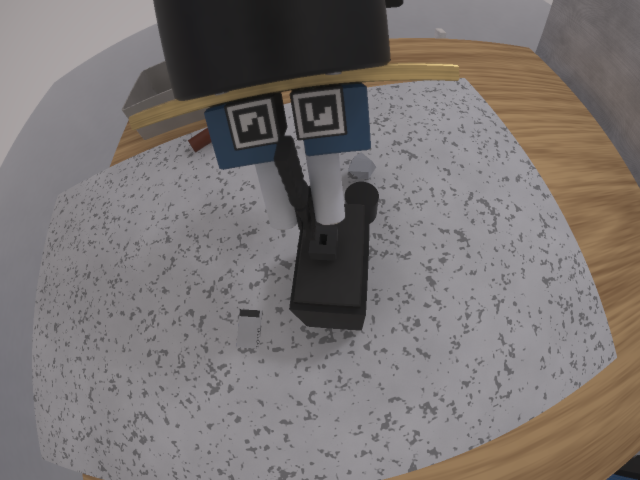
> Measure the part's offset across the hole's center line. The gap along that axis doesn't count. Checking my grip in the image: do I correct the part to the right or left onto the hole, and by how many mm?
Right, 4.6 mm
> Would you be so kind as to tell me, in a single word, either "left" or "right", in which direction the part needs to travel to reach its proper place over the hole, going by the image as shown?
right
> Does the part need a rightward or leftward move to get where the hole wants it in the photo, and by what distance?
Rightward, 4.6 mm
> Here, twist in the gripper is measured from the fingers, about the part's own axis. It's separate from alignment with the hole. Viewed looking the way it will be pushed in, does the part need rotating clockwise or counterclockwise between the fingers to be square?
counterclockwise
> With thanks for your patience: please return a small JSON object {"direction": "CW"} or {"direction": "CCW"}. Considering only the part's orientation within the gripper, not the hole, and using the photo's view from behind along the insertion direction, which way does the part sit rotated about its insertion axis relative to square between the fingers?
{"direction": "CW"}
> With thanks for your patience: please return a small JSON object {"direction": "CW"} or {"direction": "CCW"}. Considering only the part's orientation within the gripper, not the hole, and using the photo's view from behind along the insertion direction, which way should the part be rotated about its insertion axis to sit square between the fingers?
{"direction": "CCW"}
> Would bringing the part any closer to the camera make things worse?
Yes
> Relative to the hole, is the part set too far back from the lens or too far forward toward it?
Too far forward toward the lens, 2.1 mm.
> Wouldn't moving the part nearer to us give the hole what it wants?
No
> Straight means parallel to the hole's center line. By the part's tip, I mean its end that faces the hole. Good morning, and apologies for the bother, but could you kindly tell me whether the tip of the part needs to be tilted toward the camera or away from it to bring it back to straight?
Toward
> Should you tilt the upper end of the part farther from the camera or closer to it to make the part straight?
farther
